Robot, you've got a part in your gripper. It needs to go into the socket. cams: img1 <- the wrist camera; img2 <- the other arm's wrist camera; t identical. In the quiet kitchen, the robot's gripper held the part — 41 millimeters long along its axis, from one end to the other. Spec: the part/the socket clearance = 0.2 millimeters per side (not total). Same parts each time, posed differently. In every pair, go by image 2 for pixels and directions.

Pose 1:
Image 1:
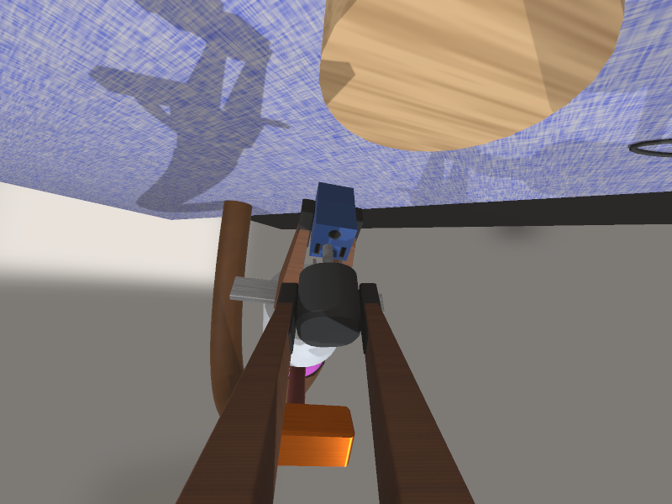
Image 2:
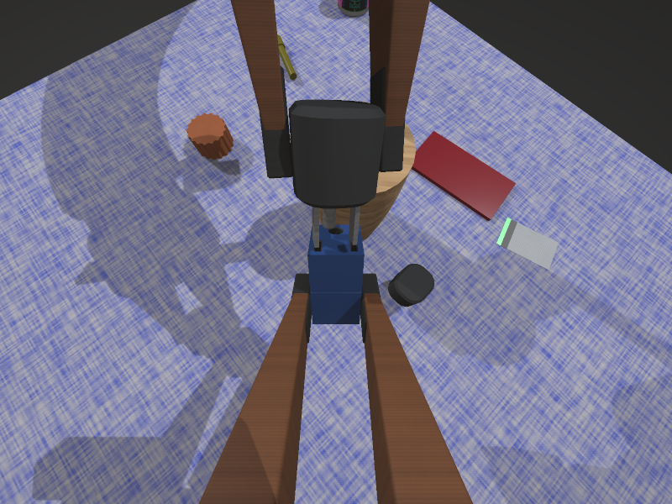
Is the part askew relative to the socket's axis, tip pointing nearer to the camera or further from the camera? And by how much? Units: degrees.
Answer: 0.2° nearer
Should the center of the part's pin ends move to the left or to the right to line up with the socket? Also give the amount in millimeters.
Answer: 1.5 mm right
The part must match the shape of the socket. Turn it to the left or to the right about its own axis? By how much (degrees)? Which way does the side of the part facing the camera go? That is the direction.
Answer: 10.5° left

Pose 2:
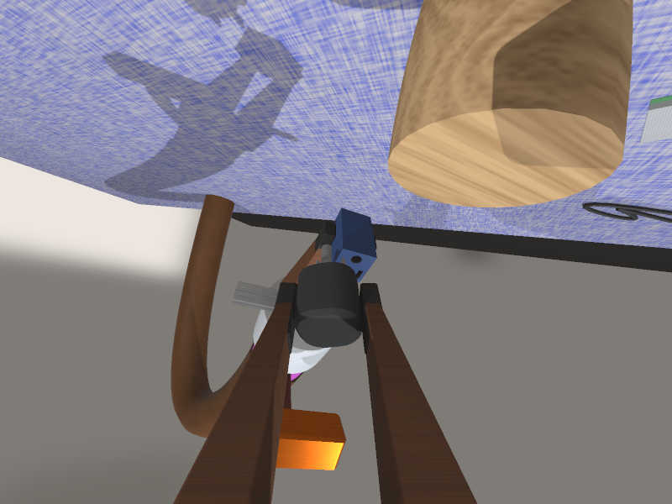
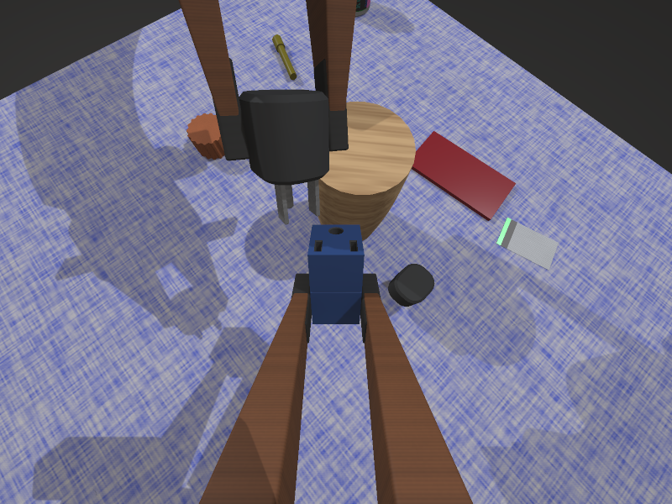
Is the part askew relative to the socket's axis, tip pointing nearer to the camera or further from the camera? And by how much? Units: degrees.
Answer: 0.0°
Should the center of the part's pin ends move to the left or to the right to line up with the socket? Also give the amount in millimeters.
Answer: 15.6 mm right
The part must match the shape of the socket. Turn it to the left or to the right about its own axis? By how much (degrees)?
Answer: 31.7° left

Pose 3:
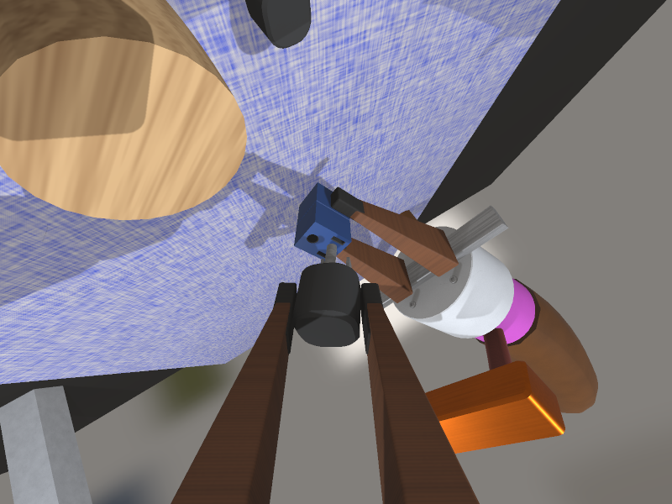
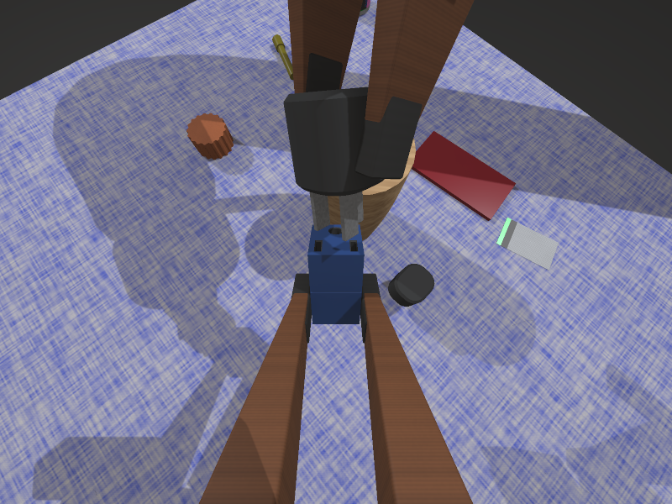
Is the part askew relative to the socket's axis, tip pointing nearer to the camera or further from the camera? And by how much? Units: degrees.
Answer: 3.0° nearer
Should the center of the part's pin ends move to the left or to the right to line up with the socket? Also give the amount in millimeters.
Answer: 3.6 mm left
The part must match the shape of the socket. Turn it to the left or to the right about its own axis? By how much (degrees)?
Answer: 42.5° right

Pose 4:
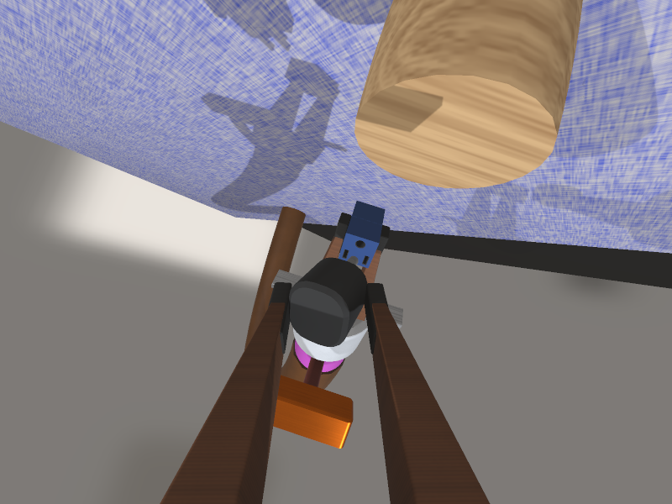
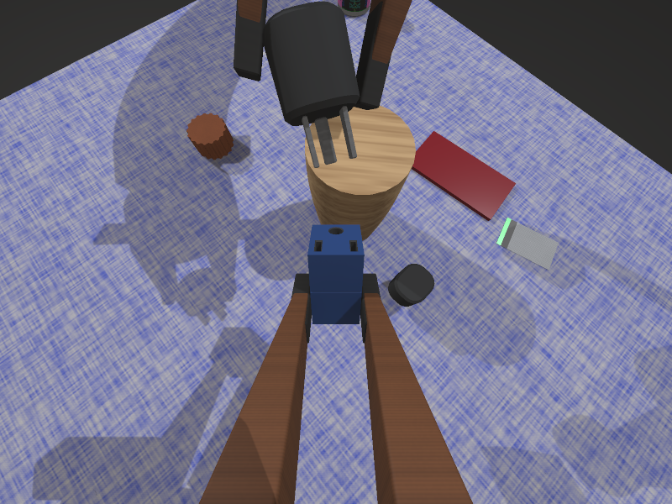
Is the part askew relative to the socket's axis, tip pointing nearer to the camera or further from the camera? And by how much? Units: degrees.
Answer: 14.8° nearer
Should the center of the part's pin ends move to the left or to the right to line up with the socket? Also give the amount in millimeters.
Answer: 0.9 mm right
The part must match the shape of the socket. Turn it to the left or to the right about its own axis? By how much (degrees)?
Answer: 10.0° left
